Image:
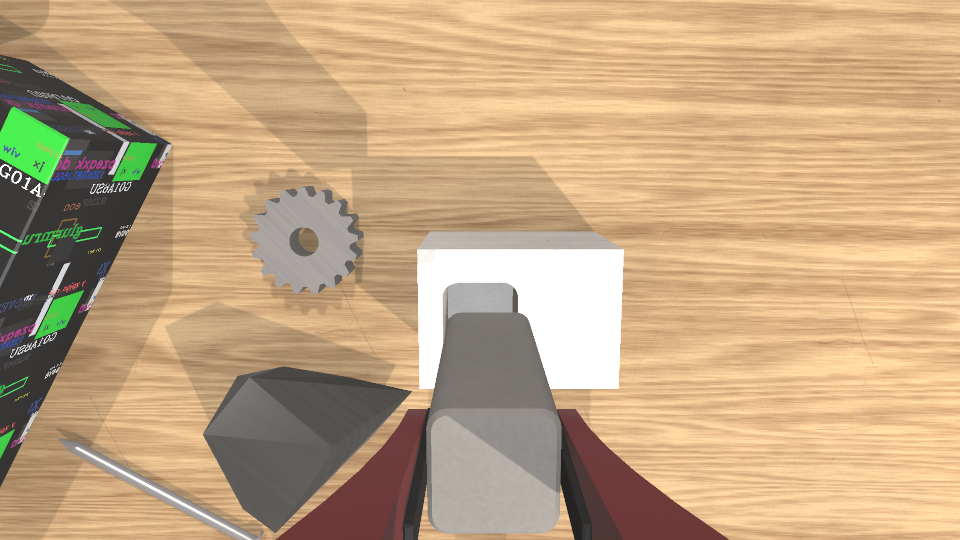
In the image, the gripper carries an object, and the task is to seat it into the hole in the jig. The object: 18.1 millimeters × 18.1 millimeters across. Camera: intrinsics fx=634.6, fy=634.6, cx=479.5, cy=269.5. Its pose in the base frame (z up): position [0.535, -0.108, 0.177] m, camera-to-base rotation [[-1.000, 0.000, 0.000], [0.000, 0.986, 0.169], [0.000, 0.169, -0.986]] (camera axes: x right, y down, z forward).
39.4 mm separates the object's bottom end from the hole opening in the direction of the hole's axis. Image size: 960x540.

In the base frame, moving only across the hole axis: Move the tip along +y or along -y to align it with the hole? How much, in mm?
+y, 2.6 mm
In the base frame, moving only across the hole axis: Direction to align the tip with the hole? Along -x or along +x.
+x
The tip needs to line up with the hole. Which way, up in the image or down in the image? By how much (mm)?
Down, 2.6 mm
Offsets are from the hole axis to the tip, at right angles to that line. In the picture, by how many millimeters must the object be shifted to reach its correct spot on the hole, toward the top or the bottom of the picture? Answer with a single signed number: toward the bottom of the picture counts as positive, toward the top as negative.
+2.6 mm
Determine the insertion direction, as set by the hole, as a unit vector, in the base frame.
[0.00, 0.00, -1.00]
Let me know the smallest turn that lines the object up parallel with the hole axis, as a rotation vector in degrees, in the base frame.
[0, 0, 0]
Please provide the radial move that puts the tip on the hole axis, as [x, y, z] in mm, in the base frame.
[1.8, 2.6, 0.0]
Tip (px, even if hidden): (488, 351)
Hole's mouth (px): (480, 319)
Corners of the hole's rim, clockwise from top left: (442, 282), (518, 282), (517, 355), (443, 355)
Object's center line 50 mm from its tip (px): (492, 453)
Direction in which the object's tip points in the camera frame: [0.00, -0.17, 0.99]
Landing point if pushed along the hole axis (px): (486, 310)
